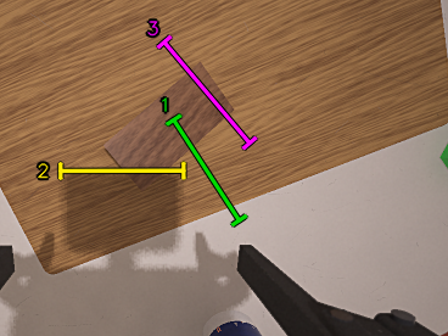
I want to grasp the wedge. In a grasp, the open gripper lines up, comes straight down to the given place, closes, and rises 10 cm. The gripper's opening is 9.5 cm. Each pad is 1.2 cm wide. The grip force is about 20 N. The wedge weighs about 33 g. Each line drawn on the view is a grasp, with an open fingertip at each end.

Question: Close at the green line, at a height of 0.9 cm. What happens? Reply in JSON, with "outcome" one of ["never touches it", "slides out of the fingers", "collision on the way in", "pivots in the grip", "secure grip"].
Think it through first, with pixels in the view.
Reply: Open fingertips: [173, 119] and [239, 220]
Way in: a finger hits the wedge at [167, 124].
Answer: {"outcome": "collision on the way in"}
